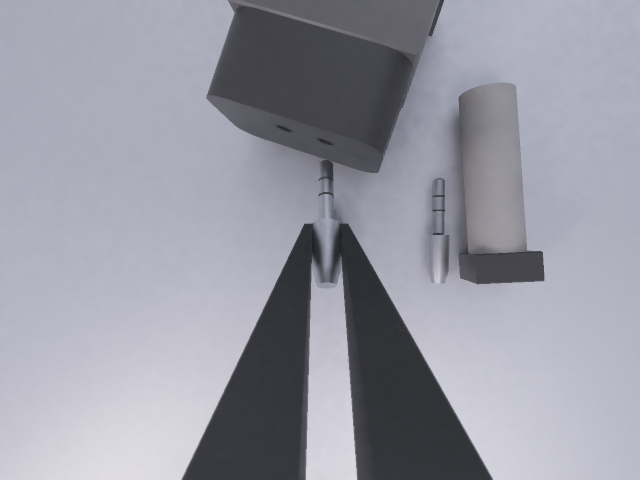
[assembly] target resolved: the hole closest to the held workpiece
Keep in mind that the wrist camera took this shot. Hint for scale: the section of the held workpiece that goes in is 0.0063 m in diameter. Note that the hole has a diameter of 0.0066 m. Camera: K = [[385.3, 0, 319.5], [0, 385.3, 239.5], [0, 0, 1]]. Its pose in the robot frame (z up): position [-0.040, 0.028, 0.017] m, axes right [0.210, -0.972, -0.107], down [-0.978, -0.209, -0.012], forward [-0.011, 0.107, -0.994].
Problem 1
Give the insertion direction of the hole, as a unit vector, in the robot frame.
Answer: [0.99, -0.12, 0.00]

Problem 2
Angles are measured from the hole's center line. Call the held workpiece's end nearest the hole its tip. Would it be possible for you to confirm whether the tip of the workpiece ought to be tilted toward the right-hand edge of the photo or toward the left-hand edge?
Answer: It ought to be tilted toward the right-hand edge.

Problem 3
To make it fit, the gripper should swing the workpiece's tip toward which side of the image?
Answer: Right

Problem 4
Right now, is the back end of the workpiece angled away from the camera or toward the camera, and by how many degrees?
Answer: Toward the camera, 28 degrees

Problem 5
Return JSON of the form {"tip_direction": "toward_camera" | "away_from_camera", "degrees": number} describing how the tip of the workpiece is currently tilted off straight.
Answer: {"tip_direction": "away_from_camera", "degrees": 28}

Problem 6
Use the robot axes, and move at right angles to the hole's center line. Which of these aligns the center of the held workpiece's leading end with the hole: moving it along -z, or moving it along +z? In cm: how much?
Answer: -z, 0.02 cm

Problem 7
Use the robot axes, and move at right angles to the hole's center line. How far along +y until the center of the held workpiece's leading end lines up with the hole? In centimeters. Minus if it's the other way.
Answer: 0.31

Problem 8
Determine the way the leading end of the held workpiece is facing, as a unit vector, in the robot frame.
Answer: [0.88, 0.24, -0.41]

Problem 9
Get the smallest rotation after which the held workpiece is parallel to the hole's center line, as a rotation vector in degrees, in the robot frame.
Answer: [-3, -24, -21]

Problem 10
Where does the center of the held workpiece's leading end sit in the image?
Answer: (325, 163)

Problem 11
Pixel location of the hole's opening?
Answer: (325, 142)

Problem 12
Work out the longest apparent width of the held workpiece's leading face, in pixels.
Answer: 10 px

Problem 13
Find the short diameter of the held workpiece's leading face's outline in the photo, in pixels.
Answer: 6 px

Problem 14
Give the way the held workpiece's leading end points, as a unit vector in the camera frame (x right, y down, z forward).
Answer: [0.00, -0.91, 0.42]

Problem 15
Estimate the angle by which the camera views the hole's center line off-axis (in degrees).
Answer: 78°

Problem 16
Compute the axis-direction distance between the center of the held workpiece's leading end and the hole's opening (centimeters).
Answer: 0.87 cm

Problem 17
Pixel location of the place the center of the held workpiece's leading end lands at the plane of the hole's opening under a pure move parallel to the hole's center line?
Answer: (332, 144)
